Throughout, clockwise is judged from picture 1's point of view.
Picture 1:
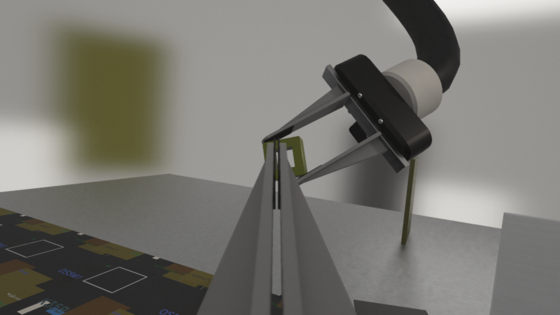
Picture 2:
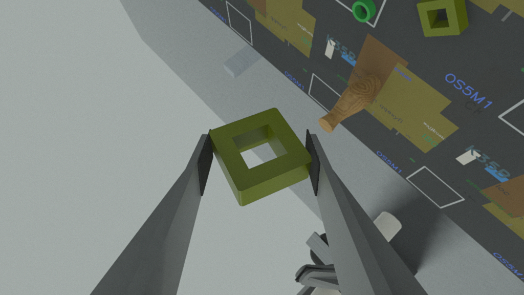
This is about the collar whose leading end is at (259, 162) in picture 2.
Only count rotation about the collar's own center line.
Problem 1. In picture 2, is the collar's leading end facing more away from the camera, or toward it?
Away
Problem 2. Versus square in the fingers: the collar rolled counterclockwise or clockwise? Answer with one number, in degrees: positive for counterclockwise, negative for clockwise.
-26
